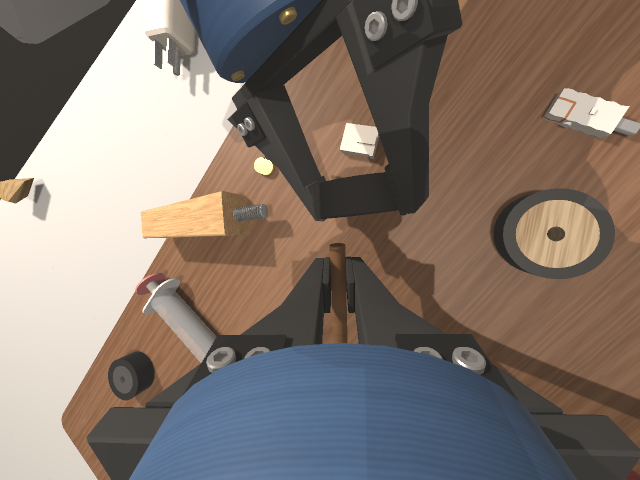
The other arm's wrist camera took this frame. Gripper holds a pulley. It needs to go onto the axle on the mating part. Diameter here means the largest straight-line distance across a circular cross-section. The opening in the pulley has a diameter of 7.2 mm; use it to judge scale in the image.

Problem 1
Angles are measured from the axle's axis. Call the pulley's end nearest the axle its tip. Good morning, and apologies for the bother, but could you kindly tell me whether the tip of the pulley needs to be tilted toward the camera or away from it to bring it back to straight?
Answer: Away
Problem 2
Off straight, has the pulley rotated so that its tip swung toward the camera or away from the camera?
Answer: Toward the camera
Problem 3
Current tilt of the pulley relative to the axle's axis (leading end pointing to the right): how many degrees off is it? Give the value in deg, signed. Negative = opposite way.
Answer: 5
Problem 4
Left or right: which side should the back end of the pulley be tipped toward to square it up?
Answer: Right
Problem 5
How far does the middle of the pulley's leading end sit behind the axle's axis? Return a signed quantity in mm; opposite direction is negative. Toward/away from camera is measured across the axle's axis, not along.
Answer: 16.0
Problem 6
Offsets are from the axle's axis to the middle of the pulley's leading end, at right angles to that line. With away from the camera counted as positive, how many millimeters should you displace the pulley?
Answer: -16.0 mm
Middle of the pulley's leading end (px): [362, 213]
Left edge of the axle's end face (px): [329, 244]
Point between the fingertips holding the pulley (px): [364, 212]
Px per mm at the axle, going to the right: 2.4
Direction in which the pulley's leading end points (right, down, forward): [0.12, 0.99, 0.10]
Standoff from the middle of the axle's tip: 10.8 mm
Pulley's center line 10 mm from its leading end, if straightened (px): [362, 191]
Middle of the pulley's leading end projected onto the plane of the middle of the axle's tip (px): [362, 236]
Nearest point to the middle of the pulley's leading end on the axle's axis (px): [336, 218]
